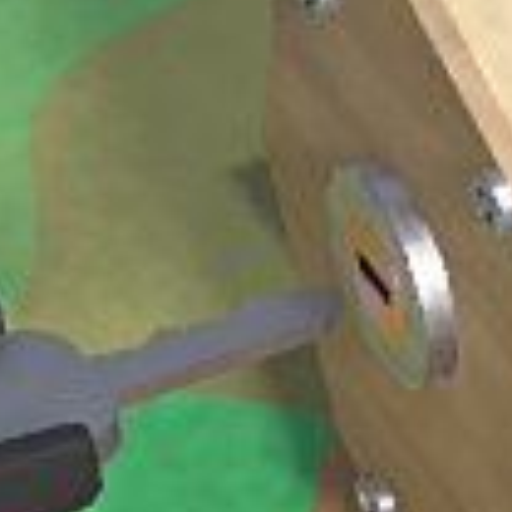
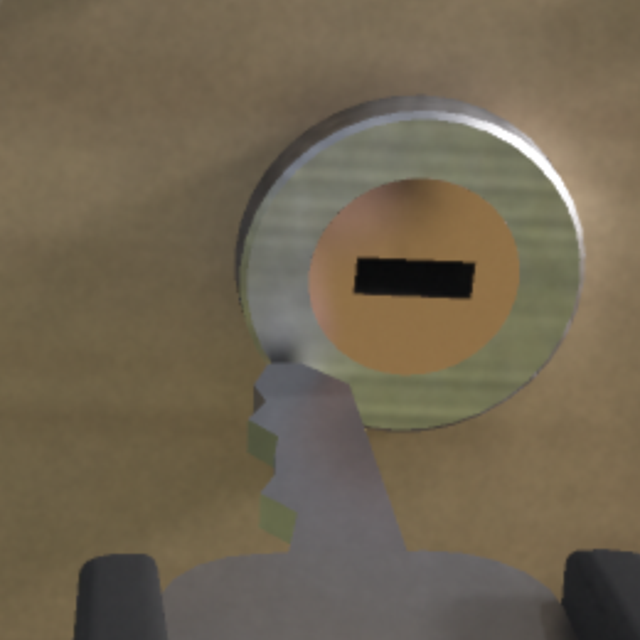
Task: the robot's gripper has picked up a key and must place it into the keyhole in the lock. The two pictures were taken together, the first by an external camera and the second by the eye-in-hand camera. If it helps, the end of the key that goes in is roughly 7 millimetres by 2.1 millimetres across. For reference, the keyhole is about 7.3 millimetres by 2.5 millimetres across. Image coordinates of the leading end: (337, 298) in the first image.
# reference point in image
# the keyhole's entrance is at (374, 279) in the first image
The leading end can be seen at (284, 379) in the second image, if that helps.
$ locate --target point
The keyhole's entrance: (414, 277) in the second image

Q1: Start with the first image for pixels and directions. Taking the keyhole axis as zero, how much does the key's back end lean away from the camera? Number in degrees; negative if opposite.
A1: -1
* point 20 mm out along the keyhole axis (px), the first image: (172, 349)
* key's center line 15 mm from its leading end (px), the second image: (318, 494)
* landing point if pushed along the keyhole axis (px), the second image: (282, 372)

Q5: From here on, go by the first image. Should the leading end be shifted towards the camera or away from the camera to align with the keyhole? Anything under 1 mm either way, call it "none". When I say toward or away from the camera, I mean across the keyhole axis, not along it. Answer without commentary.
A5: towards
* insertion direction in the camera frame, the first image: [0.90, -0.35, 0.28]

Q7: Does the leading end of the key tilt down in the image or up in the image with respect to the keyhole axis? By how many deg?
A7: 0°
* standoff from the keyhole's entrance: 1 mm
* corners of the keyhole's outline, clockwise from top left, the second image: (356, 256), (475, 261), (471, 299), (352, 294)
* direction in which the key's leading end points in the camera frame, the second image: [-0.08, -0.34, 0.94]
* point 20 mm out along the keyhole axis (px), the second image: (475, 423)
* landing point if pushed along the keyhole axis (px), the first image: (347, 294)

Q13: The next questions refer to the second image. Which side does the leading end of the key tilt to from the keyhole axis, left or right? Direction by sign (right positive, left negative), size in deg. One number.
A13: -1
